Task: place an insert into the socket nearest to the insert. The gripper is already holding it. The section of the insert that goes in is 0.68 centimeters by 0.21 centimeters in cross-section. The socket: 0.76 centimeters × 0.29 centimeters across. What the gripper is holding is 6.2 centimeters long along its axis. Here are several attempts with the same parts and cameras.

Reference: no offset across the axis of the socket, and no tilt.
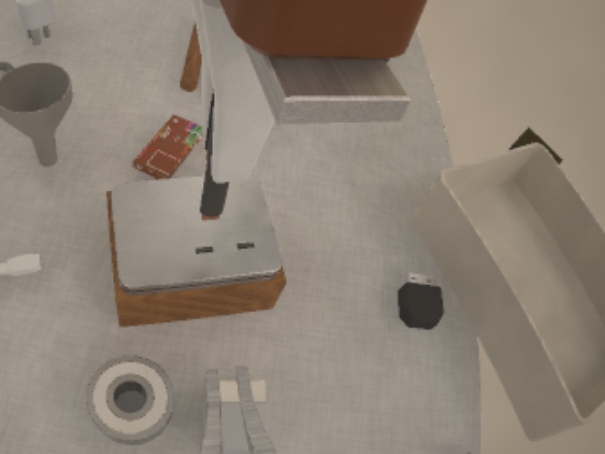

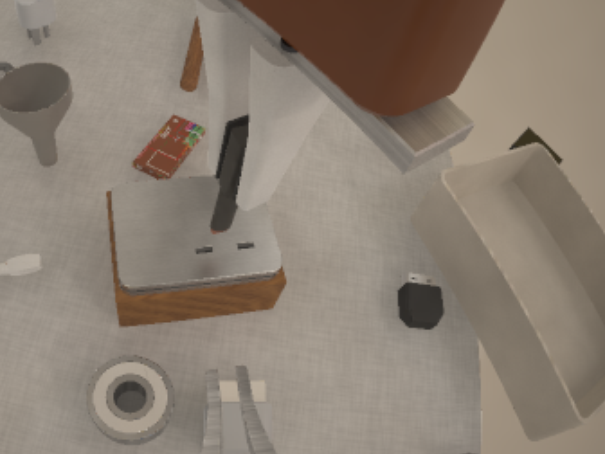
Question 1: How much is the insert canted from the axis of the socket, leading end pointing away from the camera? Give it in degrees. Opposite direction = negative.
4
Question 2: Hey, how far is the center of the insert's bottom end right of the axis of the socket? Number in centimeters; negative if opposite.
0.5
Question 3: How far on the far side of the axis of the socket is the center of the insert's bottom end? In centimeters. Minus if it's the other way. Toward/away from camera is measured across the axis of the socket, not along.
0.2
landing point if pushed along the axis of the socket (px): (215, 248)
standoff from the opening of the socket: 1.4 cm

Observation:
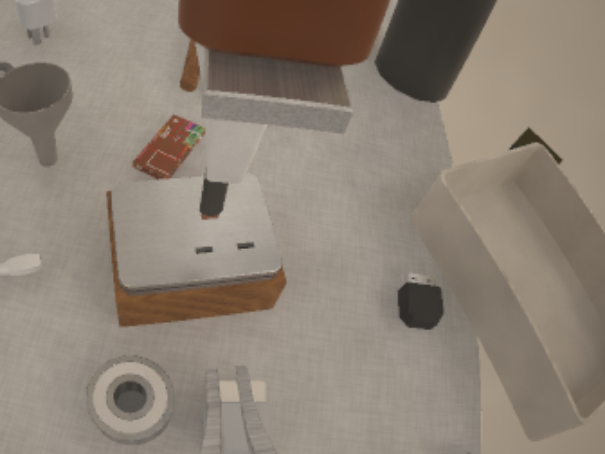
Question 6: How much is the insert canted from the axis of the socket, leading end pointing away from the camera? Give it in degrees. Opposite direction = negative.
0
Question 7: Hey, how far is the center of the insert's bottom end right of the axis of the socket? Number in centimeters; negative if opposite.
0.0
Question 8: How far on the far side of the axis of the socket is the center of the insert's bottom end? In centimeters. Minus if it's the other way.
0.0
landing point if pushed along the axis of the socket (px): (203, 249)
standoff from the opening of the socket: 2.5 cm

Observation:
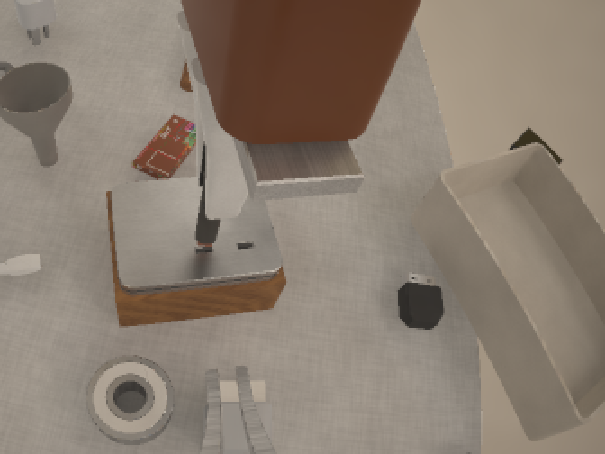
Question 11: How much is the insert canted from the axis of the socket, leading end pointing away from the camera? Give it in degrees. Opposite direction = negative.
0
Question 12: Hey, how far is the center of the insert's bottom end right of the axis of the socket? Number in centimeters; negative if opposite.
0.0
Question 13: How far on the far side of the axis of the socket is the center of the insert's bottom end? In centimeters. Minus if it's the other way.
0.1
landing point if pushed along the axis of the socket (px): (204, 247)
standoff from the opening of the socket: 0.2 cm

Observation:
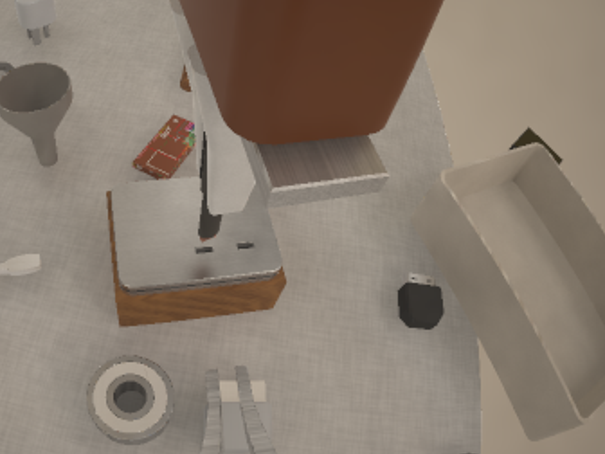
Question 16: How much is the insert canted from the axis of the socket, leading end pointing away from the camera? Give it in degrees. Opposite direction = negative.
3
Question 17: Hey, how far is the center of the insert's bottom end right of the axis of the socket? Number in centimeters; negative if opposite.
0.1
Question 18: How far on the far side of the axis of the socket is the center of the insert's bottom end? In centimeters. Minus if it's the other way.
-0.2
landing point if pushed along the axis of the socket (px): (204, 252)
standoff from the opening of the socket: 1.3 cm
